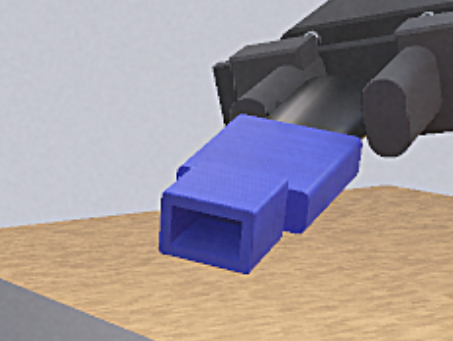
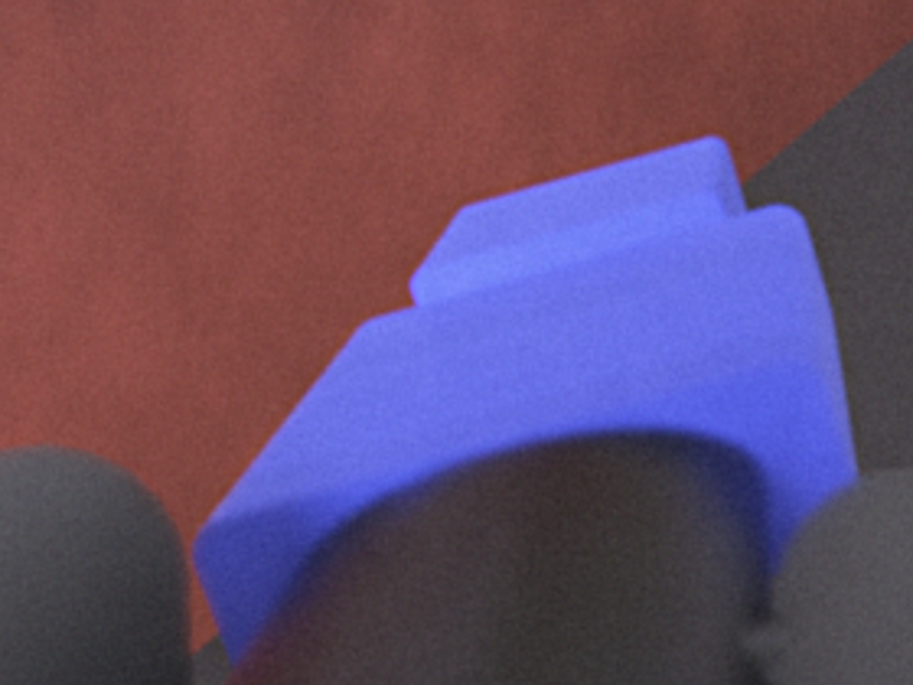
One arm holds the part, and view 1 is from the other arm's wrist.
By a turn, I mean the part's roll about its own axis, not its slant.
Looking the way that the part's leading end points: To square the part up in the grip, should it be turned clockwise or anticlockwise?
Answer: clockwise
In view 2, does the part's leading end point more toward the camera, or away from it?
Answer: away
